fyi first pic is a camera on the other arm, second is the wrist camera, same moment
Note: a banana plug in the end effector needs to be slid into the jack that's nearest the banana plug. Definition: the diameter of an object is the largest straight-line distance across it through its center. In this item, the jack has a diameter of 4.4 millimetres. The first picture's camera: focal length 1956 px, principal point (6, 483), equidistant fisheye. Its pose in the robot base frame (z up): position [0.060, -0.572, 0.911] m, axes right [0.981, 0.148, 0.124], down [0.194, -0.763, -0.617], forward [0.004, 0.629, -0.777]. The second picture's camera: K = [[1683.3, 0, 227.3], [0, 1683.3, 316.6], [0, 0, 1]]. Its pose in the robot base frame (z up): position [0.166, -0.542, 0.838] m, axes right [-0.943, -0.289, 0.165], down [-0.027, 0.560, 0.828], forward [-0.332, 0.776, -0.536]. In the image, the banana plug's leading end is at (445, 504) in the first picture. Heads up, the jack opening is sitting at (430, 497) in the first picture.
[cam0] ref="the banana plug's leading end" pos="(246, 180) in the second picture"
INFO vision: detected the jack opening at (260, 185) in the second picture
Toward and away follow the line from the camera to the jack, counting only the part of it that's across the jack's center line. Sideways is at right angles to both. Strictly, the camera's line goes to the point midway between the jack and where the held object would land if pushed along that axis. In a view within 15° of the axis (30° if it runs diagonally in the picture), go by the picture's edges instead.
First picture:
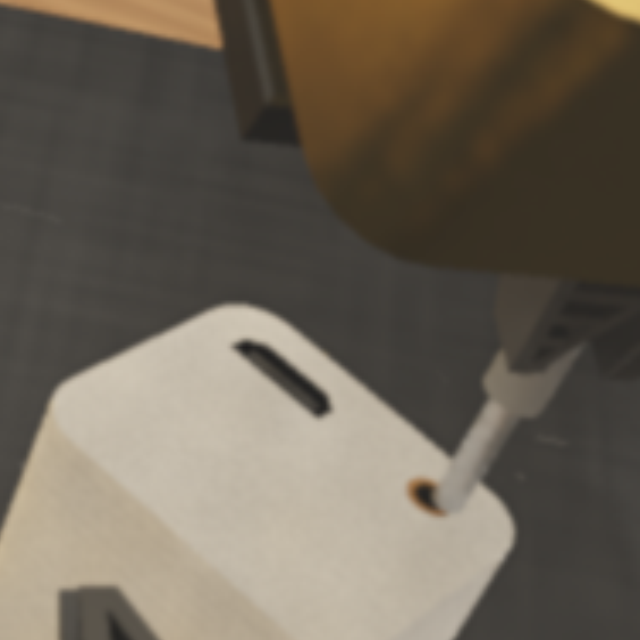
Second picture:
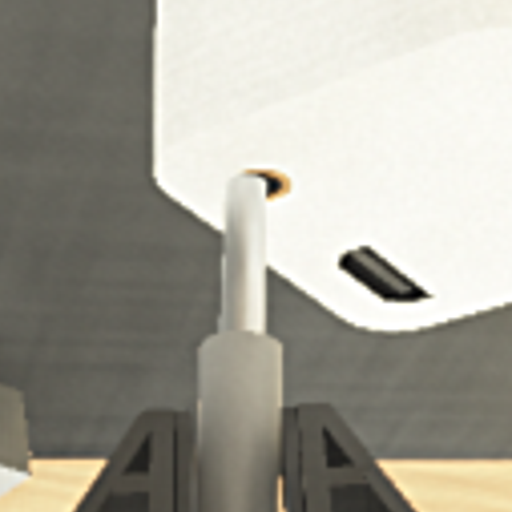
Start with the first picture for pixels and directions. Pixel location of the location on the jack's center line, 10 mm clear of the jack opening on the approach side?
(464, 436)
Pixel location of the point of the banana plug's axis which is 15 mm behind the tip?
(501, 413)
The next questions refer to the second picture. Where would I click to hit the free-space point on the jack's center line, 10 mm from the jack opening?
(262, 276)
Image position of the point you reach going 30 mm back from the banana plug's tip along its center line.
(238, 471)
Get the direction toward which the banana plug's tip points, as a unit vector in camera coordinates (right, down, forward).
[0.03, -0.89, 0.45]
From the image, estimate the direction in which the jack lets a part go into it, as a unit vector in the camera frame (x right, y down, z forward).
[-0.01, -0.89, 0.45]
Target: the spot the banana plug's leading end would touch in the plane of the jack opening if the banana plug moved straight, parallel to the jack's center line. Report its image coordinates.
(245, 178)
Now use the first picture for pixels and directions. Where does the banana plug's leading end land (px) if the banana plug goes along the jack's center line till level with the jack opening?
(444, 505)
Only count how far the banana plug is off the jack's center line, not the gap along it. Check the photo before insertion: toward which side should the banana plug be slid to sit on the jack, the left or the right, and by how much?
The left, 1.9 mm
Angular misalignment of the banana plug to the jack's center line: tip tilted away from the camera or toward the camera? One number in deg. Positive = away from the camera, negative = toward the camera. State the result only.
-1
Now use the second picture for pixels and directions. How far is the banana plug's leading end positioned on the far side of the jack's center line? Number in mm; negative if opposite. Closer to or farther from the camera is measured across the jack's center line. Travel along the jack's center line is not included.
-1.4
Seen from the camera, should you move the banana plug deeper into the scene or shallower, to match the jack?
Deeper
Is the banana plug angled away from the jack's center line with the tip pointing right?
yes
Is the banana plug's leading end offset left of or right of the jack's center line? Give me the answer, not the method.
left
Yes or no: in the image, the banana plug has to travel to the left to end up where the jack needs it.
No
